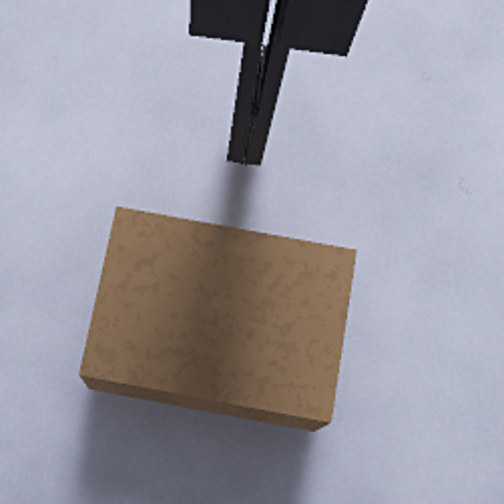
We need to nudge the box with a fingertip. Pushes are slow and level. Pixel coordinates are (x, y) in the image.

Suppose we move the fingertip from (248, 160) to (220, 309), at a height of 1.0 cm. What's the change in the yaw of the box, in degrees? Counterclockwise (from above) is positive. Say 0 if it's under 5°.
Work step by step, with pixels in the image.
In the image, it goes mostly down.
The center of mass is at (218, 322).
The push's line passes through the center of mass.
Pushing down, through the center of mass, slides it with almost no turn.
Answer: 0
